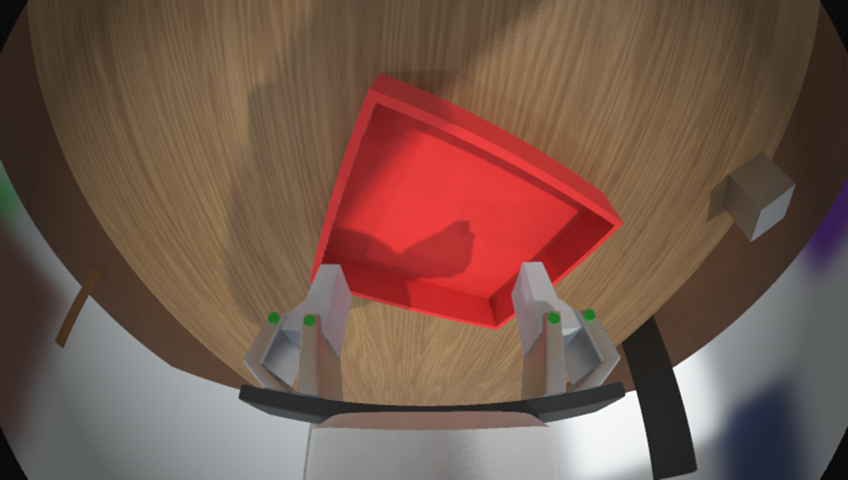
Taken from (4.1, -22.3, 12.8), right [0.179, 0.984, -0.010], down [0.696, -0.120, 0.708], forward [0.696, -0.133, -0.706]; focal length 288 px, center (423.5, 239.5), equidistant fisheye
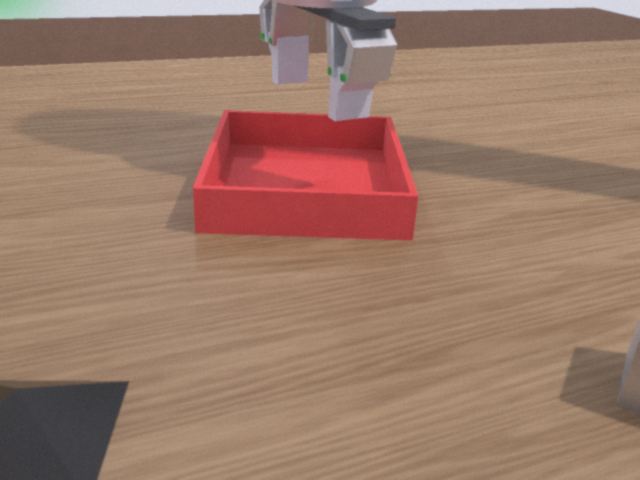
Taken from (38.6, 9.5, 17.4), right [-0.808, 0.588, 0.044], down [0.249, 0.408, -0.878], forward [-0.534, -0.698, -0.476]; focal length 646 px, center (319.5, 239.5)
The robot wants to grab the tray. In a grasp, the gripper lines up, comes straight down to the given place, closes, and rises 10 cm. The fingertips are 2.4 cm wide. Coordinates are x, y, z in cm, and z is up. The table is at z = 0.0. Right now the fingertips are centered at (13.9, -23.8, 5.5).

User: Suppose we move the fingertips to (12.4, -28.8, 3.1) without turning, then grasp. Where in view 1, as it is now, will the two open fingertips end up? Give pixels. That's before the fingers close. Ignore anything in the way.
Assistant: (261, 235) and (400, 232)

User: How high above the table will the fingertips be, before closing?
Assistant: 3.1 cm

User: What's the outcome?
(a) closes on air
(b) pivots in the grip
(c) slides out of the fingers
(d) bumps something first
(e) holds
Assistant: a
